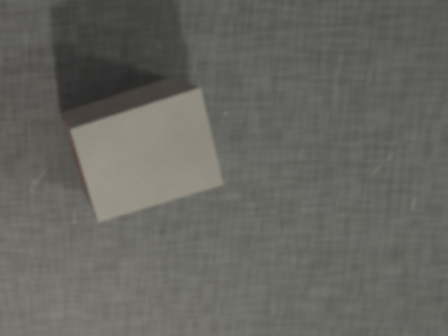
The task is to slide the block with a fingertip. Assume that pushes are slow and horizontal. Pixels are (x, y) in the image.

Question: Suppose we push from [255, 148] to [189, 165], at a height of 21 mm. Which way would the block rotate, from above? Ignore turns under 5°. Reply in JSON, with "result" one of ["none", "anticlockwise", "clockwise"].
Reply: {"result": "clockwise"}
